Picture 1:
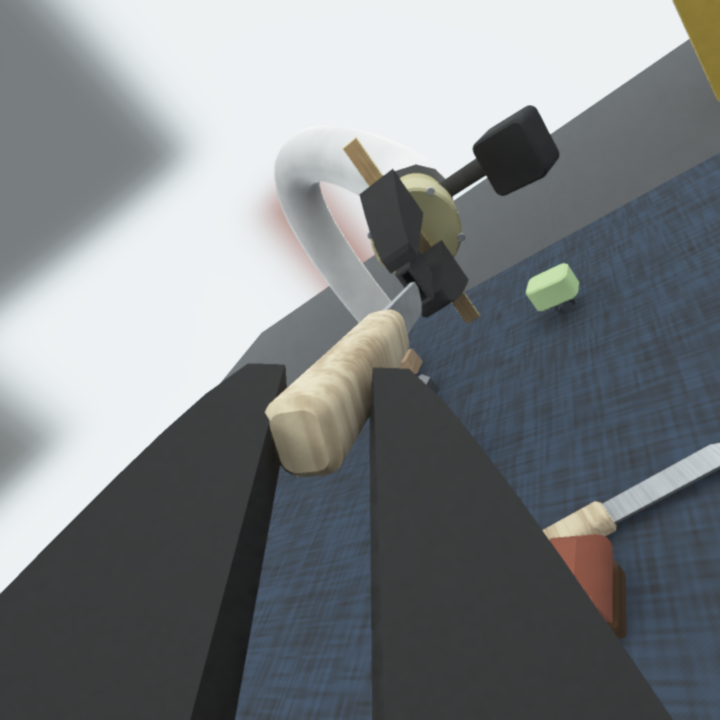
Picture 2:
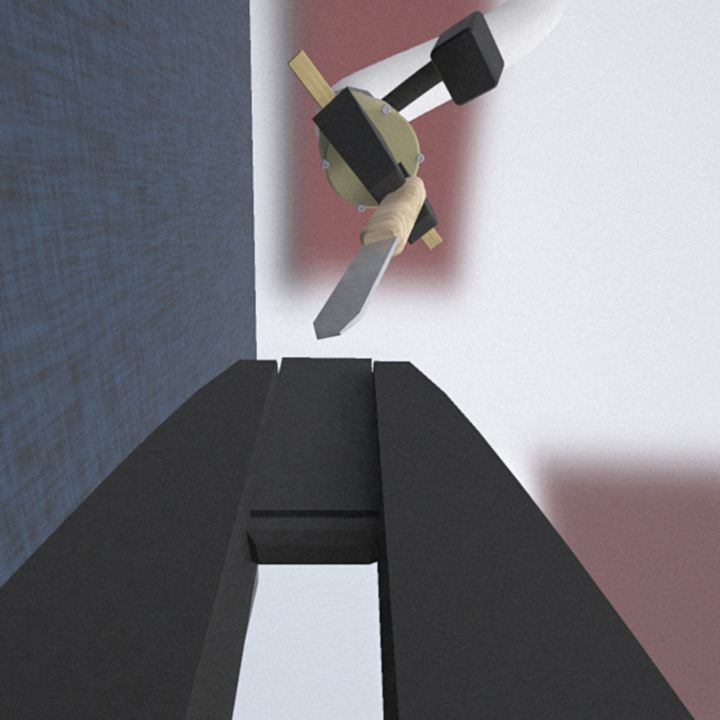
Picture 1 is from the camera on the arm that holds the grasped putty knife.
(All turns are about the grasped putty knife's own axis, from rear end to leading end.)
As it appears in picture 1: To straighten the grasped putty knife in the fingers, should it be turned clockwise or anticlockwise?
clockwise

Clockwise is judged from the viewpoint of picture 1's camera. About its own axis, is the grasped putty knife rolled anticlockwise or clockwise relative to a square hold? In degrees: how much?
anticlockwise, 17°

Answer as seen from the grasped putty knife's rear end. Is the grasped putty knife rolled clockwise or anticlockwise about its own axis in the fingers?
anticlockwise

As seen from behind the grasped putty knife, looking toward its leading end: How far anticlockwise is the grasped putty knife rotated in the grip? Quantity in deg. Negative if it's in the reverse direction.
17

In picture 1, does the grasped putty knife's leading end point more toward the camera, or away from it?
away
